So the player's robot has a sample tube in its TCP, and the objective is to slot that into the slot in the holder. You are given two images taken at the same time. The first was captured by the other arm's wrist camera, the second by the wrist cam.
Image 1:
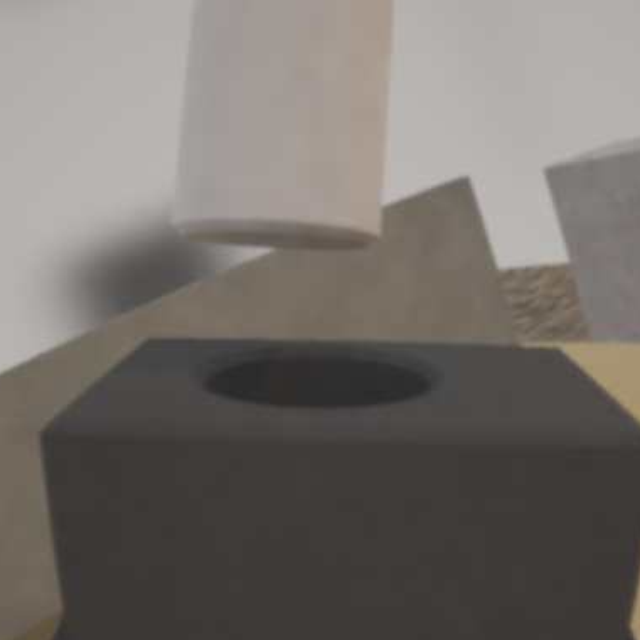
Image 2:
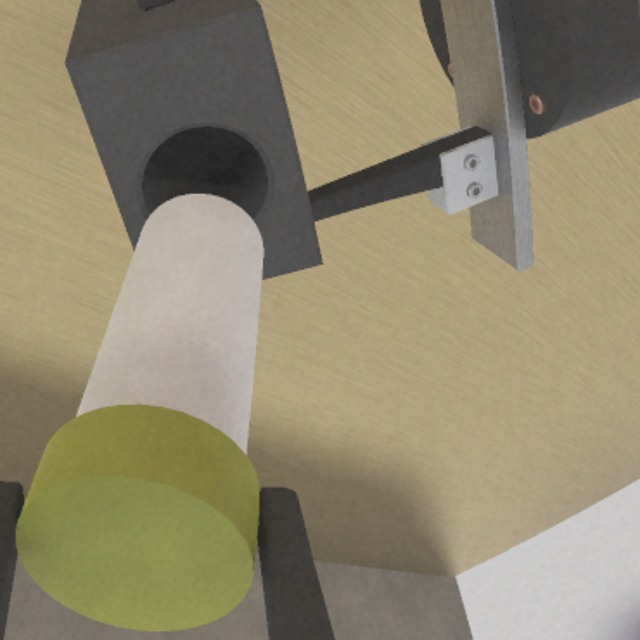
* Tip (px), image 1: [275, 241]
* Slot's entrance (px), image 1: [317, 371]
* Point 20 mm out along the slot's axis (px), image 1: [320, 181]
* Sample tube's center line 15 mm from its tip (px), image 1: [285, 106]
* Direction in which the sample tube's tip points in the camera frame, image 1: [-0.06, 0.99, 0.14]
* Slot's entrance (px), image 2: [205, 188]
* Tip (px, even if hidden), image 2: [201, 247]
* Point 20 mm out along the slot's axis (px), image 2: [216, 236]
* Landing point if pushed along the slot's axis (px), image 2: [196, 214]
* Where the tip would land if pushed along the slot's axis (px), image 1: [275, 363]
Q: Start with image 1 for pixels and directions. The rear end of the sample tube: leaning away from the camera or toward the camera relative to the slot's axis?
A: Away
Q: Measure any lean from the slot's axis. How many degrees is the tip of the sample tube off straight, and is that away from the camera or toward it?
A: 10°, toward the camera
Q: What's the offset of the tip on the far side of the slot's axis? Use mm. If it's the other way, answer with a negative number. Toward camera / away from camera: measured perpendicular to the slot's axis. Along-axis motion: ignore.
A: 3.6
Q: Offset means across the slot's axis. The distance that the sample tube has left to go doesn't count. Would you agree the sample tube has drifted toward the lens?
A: No
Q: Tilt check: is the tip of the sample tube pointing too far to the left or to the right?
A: left
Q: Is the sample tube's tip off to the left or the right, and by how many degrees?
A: The left, 3°
